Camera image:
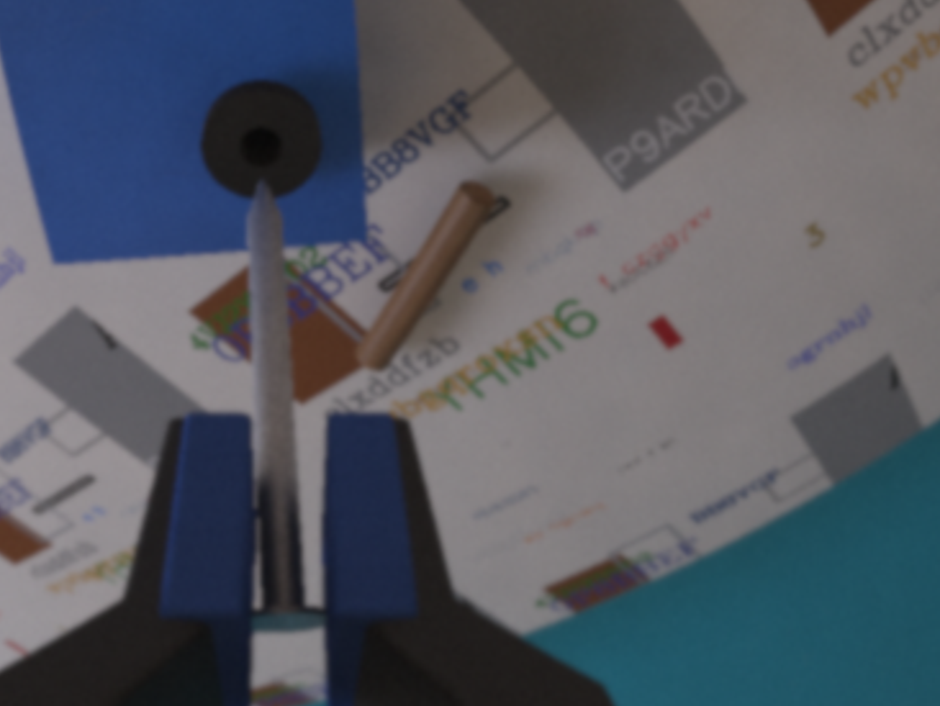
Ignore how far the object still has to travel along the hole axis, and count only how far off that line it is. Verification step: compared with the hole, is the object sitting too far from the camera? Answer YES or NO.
YES
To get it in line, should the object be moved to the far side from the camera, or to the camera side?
To the camera side, 0.8 mm.
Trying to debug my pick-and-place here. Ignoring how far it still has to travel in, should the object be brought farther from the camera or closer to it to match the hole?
Closer
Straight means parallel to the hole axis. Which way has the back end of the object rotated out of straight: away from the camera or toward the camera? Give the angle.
Away from the camera, 19°
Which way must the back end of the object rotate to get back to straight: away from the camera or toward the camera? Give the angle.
Toward the camera, 19°
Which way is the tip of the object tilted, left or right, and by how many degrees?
Left, 4 degrees
